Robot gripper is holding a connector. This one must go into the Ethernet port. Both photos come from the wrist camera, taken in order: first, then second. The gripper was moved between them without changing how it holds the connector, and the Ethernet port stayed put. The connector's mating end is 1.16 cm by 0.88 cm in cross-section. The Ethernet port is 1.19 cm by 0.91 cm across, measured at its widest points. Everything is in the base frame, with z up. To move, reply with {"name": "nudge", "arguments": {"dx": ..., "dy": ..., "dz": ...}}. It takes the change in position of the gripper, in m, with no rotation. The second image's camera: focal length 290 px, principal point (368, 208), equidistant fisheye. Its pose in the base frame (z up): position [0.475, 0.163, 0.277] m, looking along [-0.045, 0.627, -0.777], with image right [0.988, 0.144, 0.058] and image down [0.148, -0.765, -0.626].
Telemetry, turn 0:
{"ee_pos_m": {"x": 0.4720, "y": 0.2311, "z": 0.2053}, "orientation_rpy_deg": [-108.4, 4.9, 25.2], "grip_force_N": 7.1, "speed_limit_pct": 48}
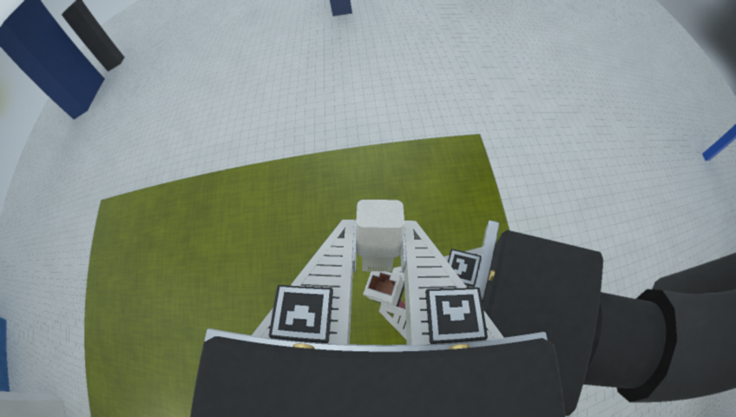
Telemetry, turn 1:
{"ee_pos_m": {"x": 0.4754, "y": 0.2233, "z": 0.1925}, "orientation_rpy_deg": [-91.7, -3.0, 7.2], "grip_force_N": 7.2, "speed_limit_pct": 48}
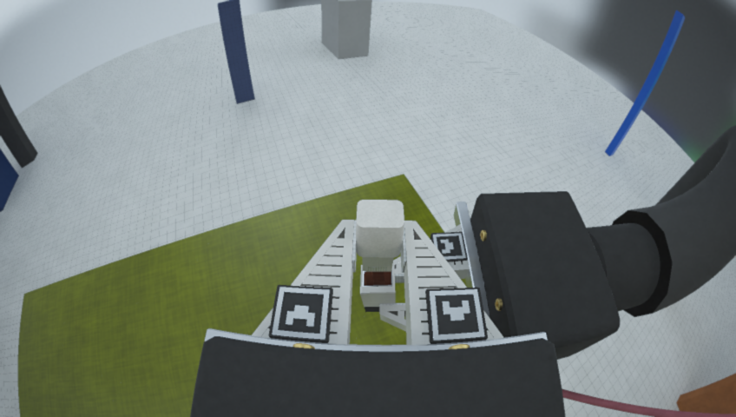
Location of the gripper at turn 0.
{"x": 0.4720, "y": 0.2311, "z": 0.2053}

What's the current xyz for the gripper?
{"x": 0.4754, "y": 0.2233, "z": 0.1925}

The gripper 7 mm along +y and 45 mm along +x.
{"name": "nudge", "arguments": {"dx": 0.0450, "dy": 0.0070, "dz": 0.0000}}

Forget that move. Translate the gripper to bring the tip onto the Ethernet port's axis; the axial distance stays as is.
{"name": "nudge", "arguments": {"dx": -0.0001, "dy": -0.0019, "dz": 0.0000}}
